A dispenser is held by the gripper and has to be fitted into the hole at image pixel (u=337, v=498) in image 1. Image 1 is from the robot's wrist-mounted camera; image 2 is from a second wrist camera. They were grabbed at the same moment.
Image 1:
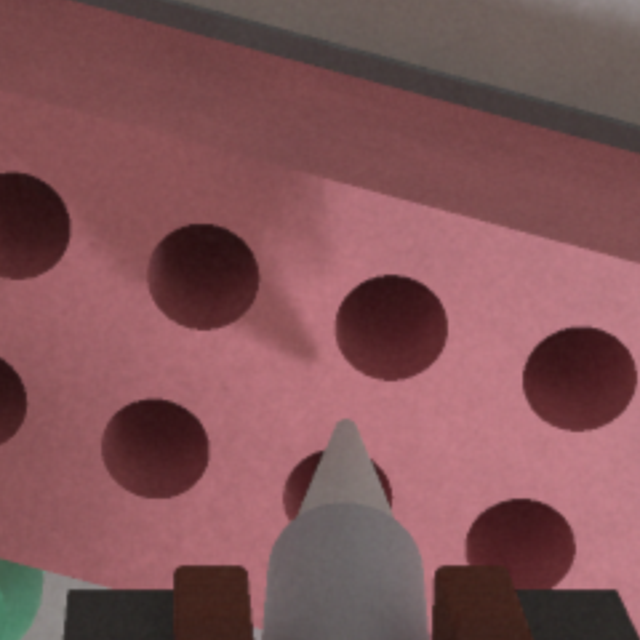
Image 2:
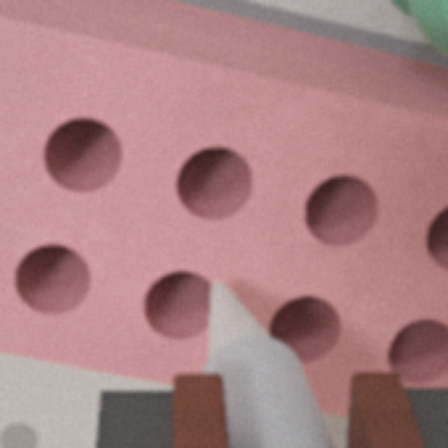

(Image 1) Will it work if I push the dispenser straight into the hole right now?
Not yet. Move the dispenser 0.0008 m to the left and 0.0133 m further from the camera. Then slide it straight in.
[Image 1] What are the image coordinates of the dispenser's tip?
[346, 428]
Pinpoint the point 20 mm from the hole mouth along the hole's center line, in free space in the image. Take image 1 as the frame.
[336, 580]
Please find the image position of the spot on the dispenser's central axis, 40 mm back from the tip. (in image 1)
[345, 608]
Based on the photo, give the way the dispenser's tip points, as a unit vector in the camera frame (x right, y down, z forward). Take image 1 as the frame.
[0.09, -0.31, 0.95]
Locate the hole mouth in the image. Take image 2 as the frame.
[214, 183]
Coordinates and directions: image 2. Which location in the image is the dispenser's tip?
[219, 288]
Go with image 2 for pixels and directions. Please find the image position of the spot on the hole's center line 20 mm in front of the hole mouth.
[232, 226]
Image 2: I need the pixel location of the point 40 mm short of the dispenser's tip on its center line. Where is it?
[259, 407]
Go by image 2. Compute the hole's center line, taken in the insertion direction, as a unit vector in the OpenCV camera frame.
[-0.09, -0.30, 0.95]
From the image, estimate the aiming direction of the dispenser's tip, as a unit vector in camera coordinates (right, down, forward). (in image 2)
[-0.09, -0.30, 0.95]
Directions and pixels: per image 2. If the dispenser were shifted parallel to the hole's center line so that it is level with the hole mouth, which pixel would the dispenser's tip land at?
[210, 262]
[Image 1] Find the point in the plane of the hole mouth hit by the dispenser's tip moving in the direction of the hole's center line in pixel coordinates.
[346, 389]
